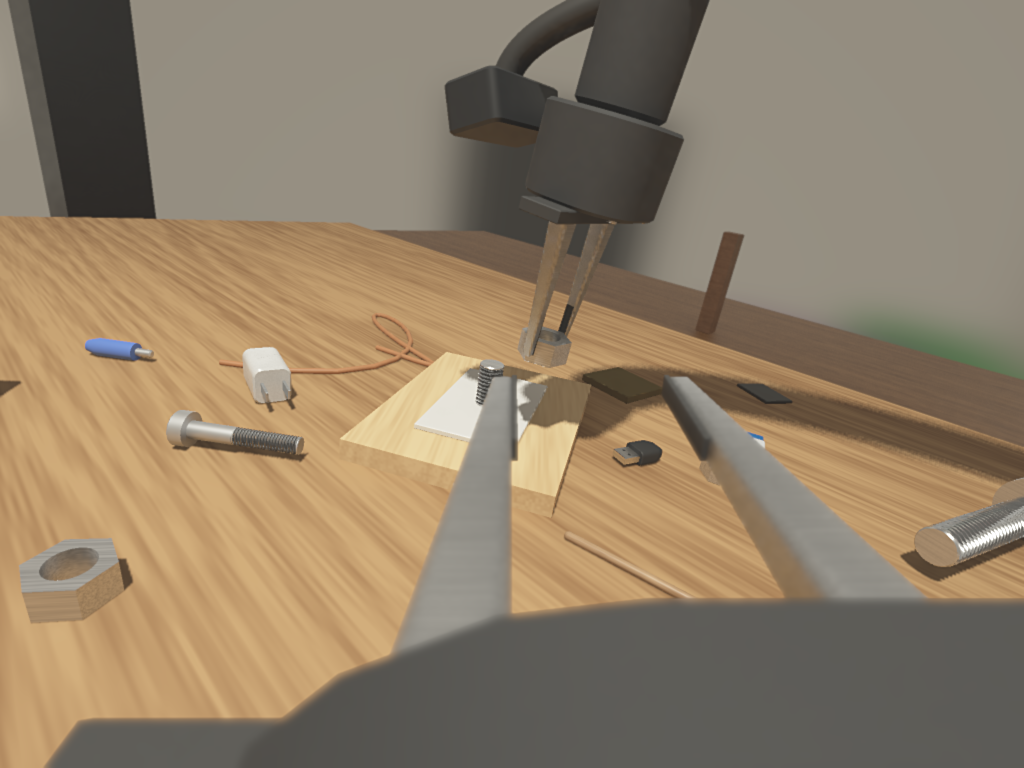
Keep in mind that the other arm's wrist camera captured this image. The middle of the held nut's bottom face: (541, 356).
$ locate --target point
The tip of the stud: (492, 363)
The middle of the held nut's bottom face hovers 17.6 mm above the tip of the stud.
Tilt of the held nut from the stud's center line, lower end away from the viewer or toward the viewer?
Away
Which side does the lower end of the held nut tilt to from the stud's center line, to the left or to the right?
Left
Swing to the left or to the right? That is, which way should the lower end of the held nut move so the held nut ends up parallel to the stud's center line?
Right
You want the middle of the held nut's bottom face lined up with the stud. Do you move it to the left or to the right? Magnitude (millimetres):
28.7 mm left
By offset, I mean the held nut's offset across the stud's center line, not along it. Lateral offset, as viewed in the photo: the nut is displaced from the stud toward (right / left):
Right
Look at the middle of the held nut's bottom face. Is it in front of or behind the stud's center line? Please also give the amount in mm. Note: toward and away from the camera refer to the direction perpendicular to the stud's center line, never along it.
23.0 mm in front
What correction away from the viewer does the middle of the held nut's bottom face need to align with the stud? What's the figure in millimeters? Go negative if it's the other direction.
23.0
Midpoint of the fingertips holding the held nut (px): (544, 348)
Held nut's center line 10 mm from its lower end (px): (545, 341)
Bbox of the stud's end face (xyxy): [480, 359, 503, 368]
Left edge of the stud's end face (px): (481, 361)
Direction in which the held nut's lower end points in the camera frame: [-0.21, 0.87, 0.44]
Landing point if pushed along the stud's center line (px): (536, 384)
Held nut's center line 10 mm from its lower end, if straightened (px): (544, 340)
